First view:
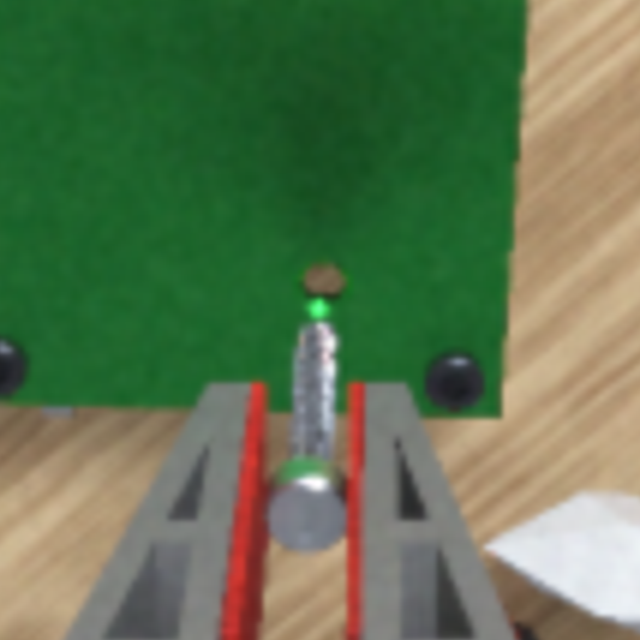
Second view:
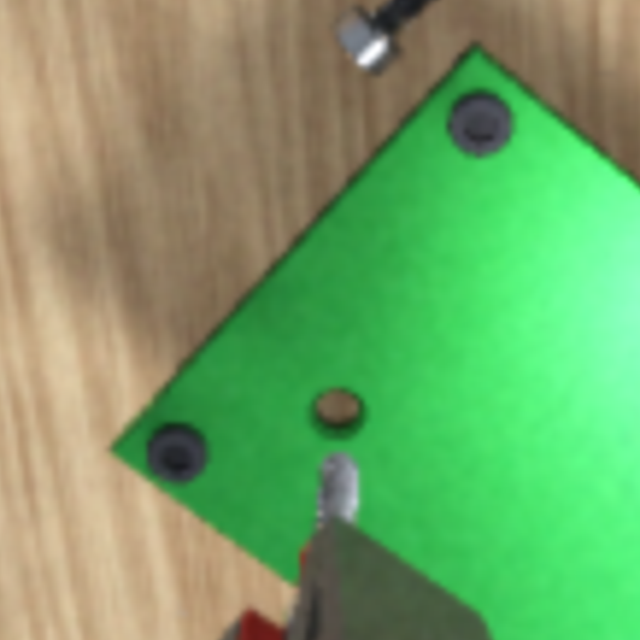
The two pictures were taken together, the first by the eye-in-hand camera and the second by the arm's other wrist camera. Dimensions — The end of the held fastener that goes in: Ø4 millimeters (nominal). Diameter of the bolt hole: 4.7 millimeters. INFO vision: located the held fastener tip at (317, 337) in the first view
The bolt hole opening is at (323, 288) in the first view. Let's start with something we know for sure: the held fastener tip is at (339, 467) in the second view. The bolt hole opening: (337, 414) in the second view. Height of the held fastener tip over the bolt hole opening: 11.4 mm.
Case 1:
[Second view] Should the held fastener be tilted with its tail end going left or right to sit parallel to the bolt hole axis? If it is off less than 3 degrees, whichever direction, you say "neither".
neither
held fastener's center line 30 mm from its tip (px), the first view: (307, 516)
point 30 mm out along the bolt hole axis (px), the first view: (315, 447)
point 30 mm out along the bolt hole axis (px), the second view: (324, 565)
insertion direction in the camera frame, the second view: [0.00, -0.34, 0.94]
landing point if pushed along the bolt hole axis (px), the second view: (343, 415)
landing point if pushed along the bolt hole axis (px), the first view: (320, 283)
